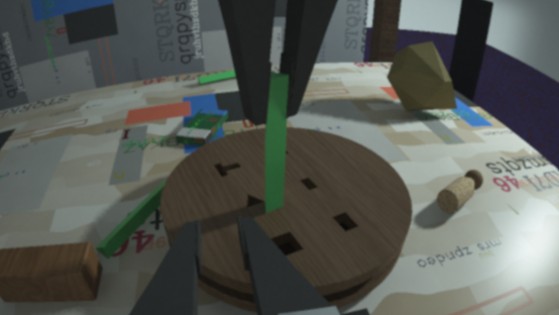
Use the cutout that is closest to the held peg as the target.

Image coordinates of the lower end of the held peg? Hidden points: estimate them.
(271,206)
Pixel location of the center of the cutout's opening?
(252,201)
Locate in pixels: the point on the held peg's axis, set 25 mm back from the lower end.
(272,168)
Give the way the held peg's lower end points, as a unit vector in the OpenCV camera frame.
[0.01, 0.75, 0.67]
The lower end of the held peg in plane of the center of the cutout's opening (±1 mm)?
yes
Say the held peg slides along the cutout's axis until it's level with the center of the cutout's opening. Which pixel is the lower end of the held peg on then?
(271,206)
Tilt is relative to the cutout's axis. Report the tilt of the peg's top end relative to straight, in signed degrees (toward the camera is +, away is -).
+2°
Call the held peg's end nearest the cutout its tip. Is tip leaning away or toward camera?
away
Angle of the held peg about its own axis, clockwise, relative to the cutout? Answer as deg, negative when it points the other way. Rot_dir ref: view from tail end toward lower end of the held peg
-8
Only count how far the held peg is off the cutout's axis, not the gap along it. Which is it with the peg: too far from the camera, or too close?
Too close to the camera, 5.2 mm.
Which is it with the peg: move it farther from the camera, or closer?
Move it farther from the camera, 5.2 mm.
